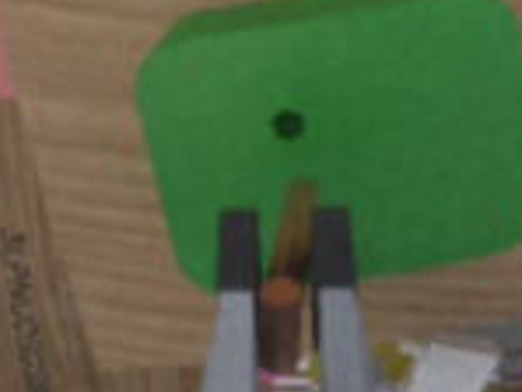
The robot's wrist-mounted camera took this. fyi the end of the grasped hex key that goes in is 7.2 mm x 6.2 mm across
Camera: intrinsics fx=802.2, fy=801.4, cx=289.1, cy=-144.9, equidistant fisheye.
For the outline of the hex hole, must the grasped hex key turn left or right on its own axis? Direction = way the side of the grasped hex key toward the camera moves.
left

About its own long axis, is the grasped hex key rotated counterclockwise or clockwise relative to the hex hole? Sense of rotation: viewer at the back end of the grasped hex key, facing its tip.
clockwise

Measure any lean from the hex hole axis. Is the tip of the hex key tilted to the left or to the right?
The tip is tilted to the right.

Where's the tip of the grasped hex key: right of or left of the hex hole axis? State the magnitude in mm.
right, 4 mm

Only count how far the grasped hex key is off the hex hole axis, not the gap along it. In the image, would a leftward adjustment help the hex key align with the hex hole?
Yes

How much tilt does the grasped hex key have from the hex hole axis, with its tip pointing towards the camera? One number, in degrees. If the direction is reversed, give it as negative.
8

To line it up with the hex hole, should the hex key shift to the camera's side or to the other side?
the camera's side

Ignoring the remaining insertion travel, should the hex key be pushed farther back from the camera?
No.
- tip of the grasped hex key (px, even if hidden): (303, 189)
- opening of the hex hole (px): (288, 125)
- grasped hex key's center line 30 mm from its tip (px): (284, 289)
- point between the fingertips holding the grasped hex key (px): (285, 246)
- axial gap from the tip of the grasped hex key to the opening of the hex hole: 22 mm
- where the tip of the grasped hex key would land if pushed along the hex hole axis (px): (305, 147)
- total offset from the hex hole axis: 6 mm
